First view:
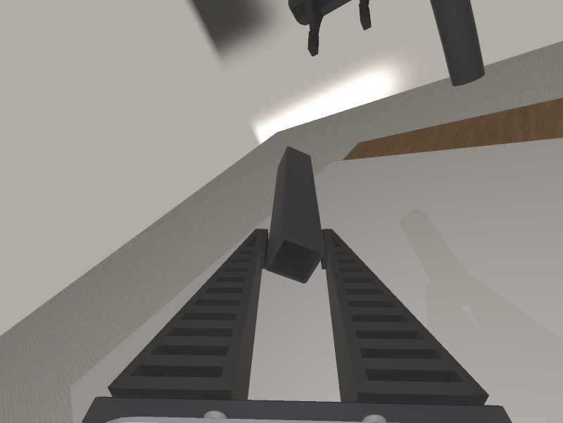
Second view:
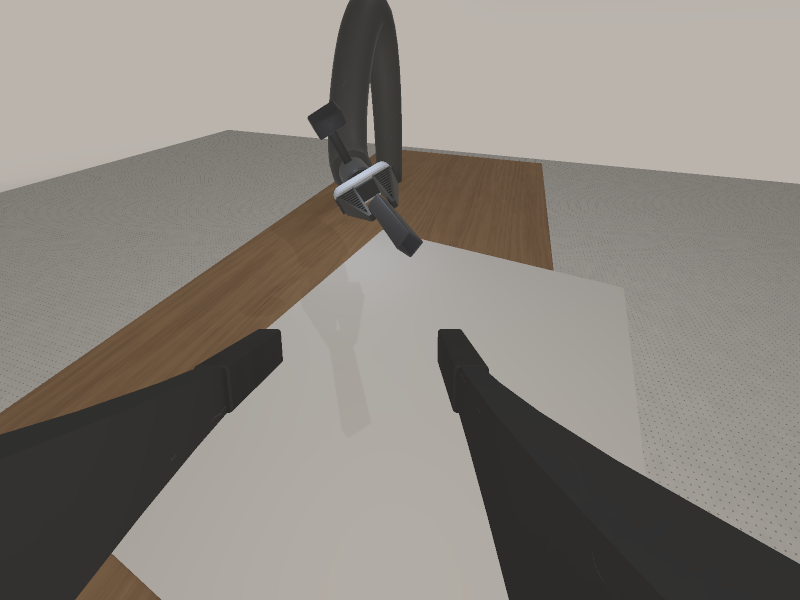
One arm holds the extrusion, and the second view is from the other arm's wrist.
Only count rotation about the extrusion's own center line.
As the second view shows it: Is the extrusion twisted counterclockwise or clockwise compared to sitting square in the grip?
counterclockwise

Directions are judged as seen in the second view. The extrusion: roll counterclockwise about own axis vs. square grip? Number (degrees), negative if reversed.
25

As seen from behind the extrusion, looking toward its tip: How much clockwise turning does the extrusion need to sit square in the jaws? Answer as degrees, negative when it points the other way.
-25

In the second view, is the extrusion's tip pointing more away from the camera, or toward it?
toward
